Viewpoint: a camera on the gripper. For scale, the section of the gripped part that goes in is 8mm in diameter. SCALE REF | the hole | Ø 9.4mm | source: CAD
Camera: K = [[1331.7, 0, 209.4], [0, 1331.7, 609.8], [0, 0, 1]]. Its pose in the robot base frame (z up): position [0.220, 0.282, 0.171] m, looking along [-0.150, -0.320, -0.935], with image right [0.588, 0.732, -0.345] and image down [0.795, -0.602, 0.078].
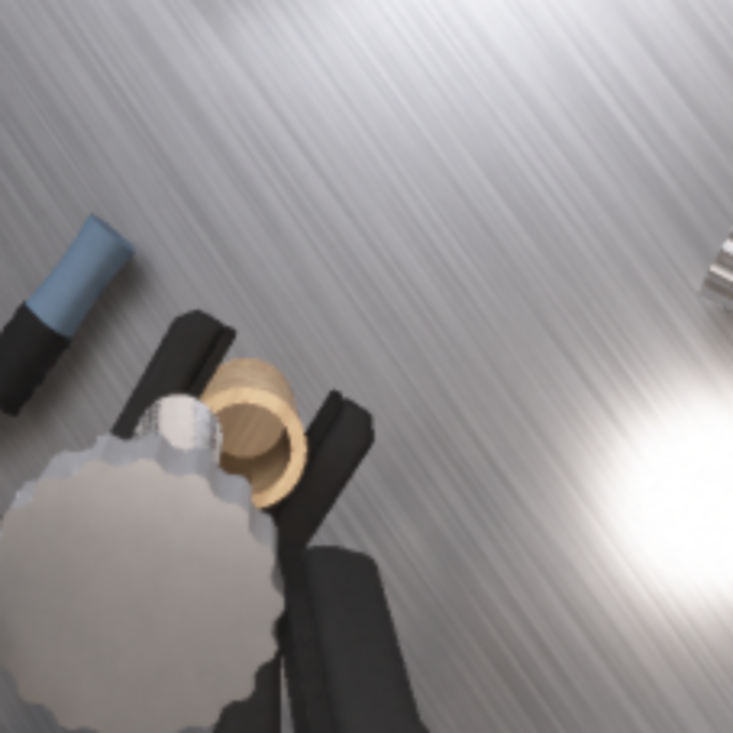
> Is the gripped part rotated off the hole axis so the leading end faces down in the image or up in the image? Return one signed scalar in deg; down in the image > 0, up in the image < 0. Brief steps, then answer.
Leading end at (179, 435)
30 mm back along its center line: (149, 541)
If it were straight, that would be at (157, 494)
The difference has a component of 47.3 px down in the image
At about 13.86 px/mm, that's 47.3 / 13.86 = 3.4 mm
Its rear end leans asin(3.4 / 30) = 7° that way, so its leading end points up in the image
Answer: -7
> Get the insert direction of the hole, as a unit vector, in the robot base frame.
[-0.34, -0.13, -0.93]
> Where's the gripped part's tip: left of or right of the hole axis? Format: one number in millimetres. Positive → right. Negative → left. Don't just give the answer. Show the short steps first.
Leading end at (179, 435), hole at (244, 449)
Gap along the axis ≈ 9.2 mm
Pushed straight in, it lands at (184, 423)
Its miss has a component of 59.9 px left
Scale that way ≈ 10.09 px/mm
Offset = 59.9 / 10.09 = 5.9 mm
Answer: -5.9
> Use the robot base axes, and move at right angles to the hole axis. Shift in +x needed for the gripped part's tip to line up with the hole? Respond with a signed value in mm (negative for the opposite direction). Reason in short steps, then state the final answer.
Move right ≈ 5.9 mm, along [0.60, 0.74, -0.32]
Move down in the image ≈ 2.6 mm, along [0.73, -0.66, -0.17]
x: 5.9 × 0.6 + 2.6 × 0.73 = 5.4 mm
Answer: 5.4
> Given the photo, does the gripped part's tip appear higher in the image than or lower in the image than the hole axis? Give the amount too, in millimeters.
Higher, 2.6 mm
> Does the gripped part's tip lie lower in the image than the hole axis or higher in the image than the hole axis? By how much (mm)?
Higher, 2.6 mm
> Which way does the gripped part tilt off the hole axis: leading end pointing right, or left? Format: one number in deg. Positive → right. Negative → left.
1
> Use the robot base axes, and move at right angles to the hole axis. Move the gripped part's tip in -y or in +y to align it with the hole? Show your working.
Move right ≈ 5.9 mm, along [0.60, 0.74, -0.32]
Move down in the image ≈ 2.6 mm, along [0.73, -0.66, -0.17]
y: 5.9 × 0.74 + 2.6 × -0.66 = 2.7 mm
Answer: +y
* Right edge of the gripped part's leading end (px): (221, 436)
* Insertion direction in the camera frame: [0.03, -0.26, 0.96]
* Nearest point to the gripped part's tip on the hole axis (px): (243, 464)
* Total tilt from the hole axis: 7°
